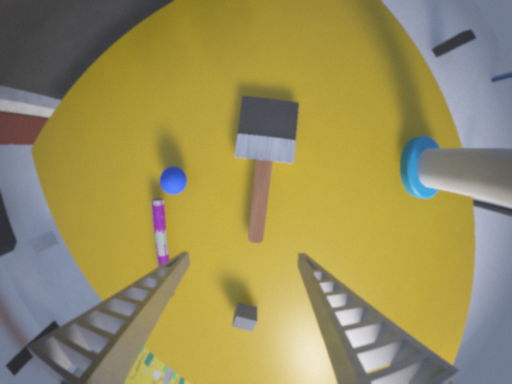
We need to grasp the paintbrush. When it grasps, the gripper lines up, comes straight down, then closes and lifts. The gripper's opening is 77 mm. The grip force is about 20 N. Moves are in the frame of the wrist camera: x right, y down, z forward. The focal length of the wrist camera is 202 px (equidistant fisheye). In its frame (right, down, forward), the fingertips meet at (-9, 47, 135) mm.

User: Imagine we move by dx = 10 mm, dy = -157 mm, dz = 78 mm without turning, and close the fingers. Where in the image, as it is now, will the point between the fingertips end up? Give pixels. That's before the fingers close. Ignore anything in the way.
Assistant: (256, 95)

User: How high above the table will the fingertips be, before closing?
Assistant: 9 mm

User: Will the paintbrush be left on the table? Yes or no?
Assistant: Yes
